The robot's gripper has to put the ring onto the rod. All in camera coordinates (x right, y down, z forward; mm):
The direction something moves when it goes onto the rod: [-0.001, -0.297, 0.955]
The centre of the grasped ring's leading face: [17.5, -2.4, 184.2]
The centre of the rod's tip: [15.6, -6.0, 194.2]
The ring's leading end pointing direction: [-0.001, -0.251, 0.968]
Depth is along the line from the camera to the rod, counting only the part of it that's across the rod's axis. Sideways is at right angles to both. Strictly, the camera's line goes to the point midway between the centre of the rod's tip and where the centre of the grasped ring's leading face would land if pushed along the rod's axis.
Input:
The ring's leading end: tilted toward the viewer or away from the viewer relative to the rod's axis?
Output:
Away

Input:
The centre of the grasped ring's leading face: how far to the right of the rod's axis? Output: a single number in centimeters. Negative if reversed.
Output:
0.17

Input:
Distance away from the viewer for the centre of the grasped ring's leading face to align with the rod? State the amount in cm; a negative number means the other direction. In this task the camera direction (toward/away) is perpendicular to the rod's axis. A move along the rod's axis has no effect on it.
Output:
-0.10

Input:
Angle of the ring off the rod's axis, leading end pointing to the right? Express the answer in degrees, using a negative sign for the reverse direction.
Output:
-1
